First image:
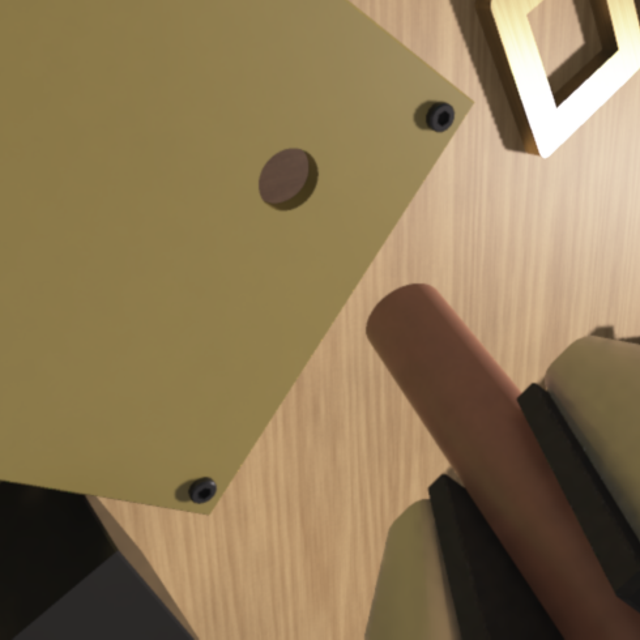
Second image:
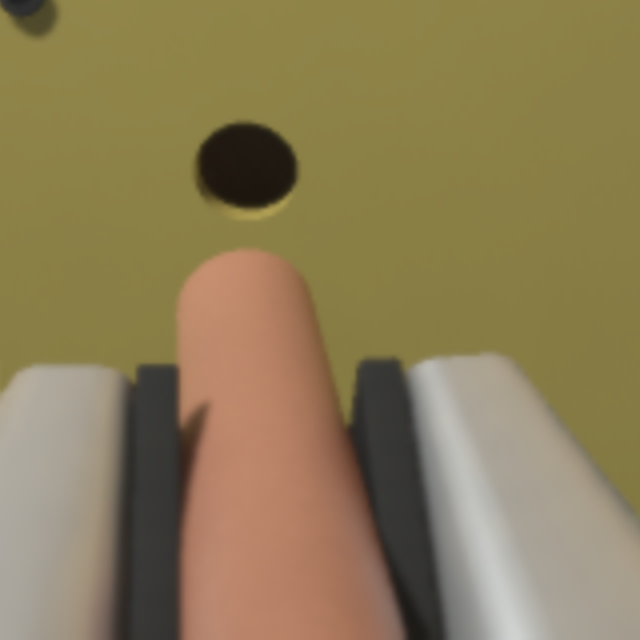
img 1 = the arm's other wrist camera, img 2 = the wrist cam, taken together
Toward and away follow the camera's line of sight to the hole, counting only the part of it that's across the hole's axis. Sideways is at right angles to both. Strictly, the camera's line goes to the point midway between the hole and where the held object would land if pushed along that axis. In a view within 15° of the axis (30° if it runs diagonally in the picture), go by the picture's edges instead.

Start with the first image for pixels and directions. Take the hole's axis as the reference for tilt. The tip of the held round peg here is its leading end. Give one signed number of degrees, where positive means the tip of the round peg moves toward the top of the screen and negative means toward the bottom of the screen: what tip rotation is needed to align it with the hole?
-10

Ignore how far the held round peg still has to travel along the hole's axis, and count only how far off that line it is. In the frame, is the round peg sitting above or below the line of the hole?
Below

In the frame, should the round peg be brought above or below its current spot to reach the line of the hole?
Above

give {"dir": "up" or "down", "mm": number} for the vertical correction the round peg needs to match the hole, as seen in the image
{"dir": "up", "mm": 4}
